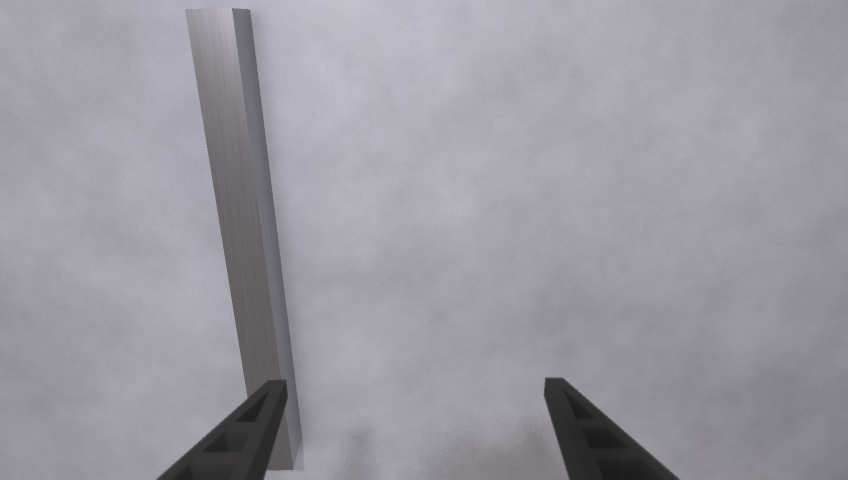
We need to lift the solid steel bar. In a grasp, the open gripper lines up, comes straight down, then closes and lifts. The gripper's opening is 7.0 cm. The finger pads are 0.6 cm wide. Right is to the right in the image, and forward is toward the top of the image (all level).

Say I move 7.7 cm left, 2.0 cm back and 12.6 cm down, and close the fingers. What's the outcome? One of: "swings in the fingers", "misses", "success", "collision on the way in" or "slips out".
success

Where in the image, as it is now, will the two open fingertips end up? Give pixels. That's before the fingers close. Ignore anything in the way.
(187, 267) and (330, 266)

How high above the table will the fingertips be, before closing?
1.9 cm

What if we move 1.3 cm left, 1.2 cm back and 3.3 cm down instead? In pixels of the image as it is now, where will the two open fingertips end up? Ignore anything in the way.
(271, 358) and (480, 356)

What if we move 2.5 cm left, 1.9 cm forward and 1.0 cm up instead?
(169, 347) and (457, 345)

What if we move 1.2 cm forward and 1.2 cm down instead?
(292, 325) and (538, 323)

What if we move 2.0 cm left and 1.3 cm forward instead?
(204, 346) and (471, 344)
